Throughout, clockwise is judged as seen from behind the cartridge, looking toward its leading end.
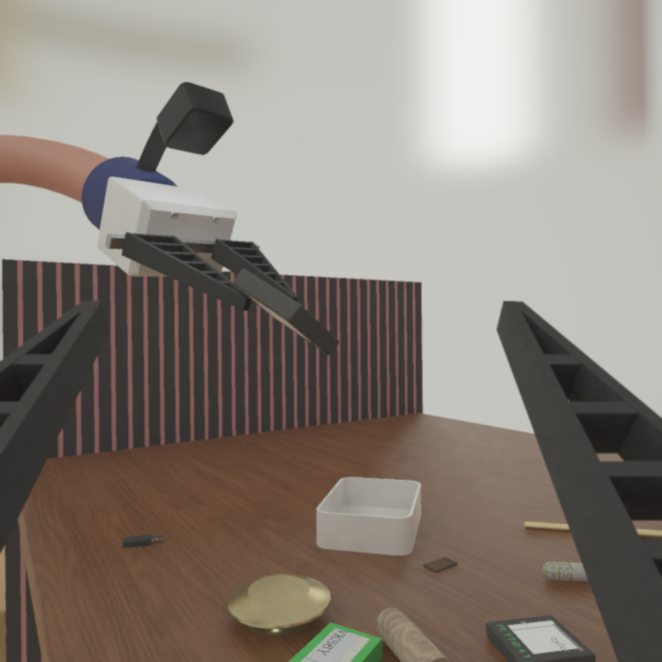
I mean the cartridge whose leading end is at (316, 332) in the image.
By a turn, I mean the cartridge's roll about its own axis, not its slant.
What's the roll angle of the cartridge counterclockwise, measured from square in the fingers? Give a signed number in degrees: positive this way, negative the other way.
31
